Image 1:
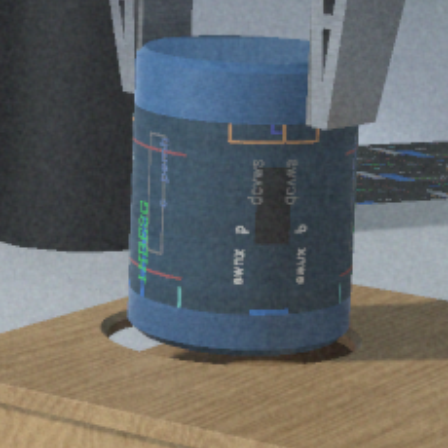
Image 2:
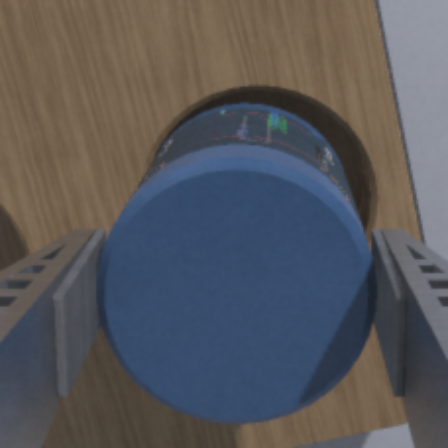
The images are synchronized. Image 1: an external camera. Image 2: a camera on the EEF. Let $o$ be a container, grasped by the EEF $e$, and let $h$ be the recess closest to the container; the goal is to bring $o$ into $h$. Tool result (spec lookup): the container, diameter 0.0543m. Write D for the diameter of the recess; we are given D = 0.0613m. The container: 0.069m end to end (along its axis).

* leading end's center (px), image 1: [238, 326]
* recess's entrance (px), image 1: [230, 332]
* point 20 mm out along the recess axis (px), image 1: [235, 252]
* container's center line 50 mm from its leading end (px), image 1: [245, 125]
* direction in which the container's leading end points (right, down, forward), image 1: [-0.03, 0.99, 0.13]
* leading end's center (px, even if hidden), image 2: [246, 202]
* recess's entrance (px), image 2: [258, 203]
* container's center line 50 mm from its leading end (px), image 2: [239, 265]
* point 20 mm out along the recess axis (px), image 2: [258, 227]
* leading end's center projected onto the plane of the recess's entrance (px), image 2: [247, 200]
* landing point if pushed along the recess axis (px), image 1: [237, 335]
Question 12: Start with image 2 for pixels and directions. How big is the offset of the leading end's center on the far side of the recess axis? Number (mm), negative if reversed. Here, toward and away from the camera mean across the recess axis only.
-0.8
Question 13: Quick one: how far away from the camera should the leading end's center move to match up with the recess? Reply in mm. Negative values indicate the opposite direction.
+0.8
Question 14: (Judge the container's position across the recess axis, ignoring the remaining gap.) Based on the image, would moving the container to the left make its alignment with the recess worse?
Yes
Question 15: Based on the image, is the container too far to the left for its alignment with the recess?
Yes
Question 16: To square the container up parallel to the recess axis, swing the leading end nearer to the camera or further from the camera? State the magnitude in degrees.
nearer, 2 degrees
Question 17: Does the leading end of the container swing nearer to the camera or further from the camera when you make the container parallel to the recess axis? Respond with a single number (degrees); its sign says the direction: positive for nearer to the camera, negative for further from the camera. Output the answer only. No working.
+2
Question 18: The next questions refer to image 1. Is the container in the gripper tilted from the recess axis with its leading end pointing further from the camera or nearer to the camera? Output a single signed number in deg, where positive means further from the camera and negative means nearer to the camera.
+2
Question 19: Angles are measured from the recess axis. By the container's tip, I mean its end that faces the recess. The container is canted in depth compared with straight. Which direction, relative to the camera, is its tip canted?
Away from the camera
